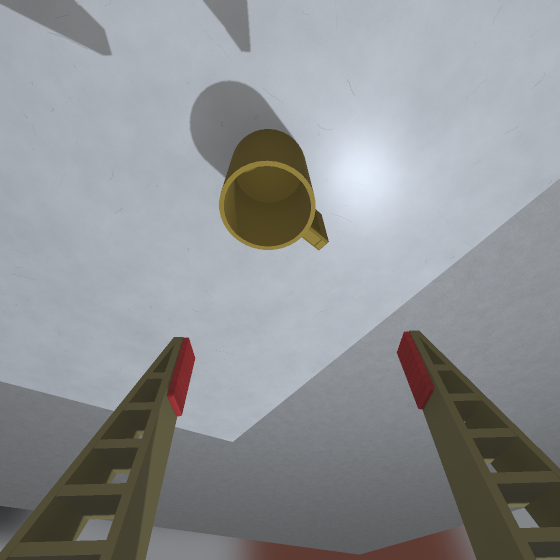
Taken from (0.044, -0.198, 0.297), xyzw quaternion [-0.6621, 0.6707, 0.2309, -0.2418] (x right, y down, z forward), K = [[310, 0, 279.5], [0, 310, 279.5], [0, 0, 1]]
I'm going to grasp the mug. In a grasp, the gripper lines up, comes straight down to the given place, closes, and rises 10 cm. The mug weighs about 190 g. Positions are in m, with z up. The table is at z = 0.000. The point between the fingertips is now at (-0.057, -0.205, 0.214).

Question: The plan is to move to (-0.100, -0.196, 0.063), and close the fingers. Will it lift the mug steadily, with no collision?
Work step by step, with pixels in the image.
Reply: Open fingertips: (224, 241) and (322, 238)
Their height above the table: 0.063 m
Way in: a finger hits the mug at (325, 242).
Answer: No

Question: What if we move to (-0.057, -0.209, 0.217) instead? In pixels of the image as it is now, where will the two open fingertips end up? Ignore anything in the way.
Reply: (200, 352) and (410, 346)

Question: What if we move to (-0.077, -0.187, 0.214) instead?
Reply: (159, 375) and (348, 370)

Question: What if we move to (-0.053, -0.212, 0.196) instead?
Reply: (212, 309) and (402, 304)

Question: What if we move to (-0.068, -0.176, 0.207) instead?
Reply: (135, 350) and (325, 344)

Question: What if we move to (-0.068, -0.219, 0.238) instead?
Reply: (220, 414) and (447, 408)

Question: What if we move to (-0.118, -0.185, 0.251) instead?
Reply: (154, 500) and (347, 494)

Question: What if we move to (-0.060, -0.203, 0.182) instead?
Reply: (202, 298) and (374, 294)

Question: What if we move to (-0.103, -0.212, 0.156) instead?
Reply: (233, 320) and (365, 316)
